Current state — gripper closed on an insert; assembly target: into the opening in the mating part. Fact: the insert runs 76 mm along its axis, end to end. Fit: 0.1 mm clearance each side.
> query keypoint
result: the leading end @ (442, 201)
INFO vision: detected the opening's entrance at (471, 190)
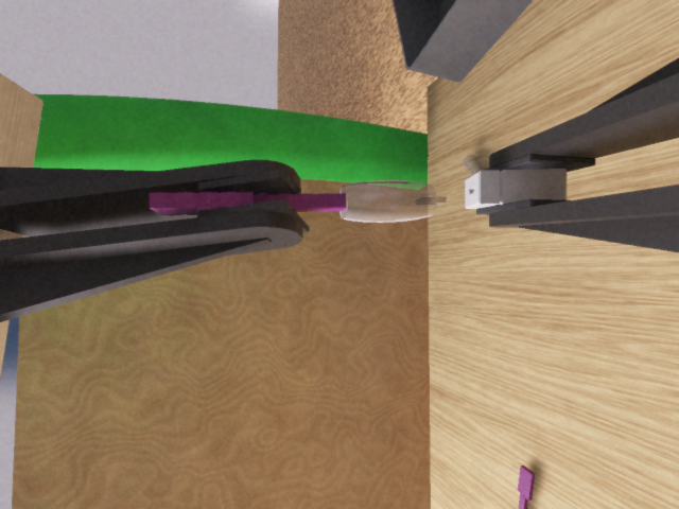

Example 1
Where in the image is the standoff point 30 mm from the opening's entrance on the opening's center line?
(369, 192)
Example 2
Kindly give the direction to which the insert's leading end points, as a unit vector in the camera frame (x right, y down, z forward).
[0.97, -0.05, 0.24]
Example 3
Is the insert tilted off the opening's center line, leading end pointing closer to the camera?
No
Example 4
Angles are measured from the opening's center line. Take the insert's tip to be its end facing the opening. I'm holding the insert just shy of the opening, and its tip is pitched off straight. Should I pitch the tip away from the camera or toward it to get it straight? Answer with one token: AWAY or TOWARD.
TOWARD
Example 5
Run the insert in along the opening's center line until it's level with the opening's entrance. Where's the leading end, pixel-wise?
(474, 200)
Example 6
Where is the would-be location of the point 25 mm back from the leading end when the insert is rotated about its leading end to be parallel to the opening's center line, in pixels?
(356, 202)
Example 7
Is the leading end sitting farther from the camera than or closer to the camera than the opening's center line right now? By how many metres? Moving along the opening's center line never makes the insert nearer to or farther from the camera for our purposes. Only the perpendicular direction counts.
0.0027 m closer
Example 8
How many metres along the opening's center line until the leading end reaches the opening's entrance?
0.0090 m
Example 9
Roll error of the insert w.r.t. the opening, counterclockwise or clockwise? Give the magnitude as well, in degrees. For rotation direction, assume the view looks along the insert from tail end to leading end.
Unclear from this view: probably between 11° clockwise and 19° counterclockwise. I'd look again from closer, or from another side.
